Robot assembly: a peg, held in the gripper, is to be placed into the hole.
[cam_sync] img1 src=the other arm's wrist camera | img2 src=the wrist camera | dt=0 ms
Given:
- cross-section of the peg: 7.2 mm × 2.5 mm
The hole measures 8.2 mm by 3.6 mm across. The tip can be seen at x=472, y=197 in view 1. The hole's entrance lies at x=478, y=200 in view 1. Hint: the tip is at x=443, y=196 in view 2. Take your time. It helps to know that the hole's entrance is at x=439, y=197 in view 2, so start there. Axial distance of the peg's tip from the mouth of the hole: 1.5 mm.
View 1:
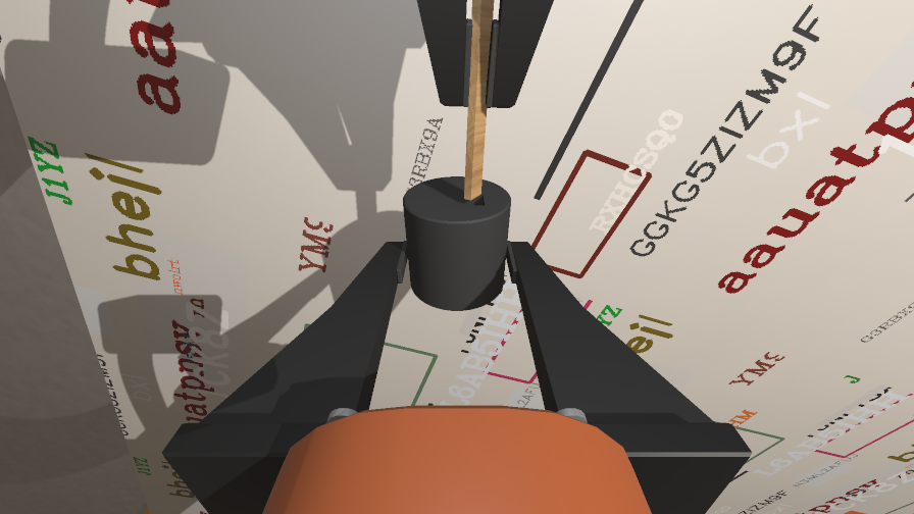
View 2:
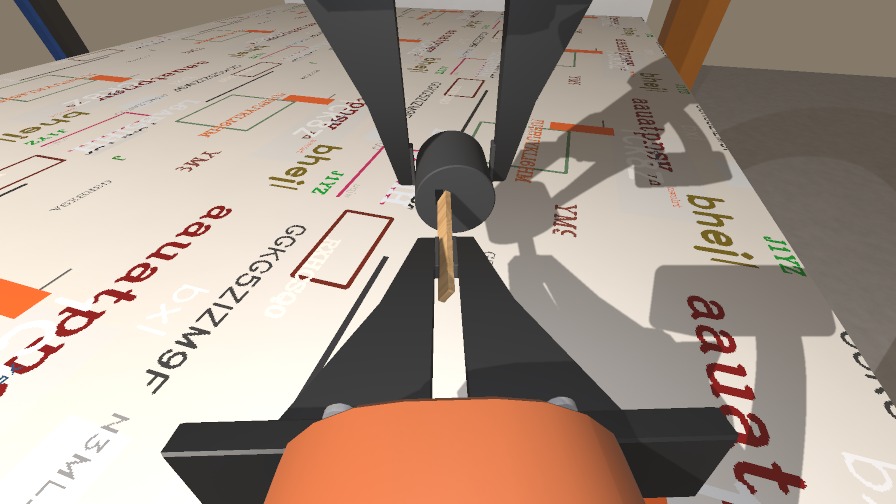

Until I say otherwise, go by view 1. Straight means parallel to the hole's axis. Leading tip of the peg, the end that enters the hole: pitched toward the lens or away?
Toward the lens

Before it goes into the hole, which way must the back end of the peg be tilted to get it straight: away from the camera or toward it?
The back end must be tilted 5° toward the camera.

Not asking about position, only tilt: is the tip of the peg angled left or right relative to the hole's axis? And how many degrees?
left, 1°

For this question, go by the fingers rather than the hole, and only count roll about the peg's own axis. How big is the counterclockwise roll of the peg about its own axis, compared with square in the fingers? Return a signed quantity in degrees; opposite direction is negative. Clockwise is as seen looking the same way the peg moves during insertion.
-31

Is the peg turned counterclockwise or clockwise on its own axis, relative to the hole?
clockwise

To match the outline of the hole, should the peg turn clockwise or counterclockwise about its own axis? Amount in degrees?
counterclockwise, 31°

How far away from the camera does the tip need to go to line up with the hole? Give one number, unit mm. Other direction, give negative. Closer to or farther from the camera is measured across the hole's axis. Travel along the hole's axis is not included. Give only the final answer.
1.5
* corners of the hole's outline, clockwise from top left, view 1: x=472, y=195, x=483, y=195, x=484, y=205, x=473, y=205
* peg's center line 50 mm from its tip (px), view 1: x=482, y=15
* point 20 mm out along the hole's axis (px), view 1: x=480, y=140
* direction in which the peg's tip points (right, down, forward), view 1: [-0.03, 0.87, 0.50]
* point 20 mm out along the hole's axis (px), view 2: x=440, y=224
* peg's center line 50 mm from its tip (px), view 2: x=446, y=285
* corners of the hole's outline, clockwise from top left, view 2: x=434, y=189, x=442, y=189, x=443, y=204, x=435, y=205
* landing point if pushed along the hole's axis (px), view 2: x=443, y=194
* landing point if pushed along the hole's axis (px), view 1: x=472, y=201
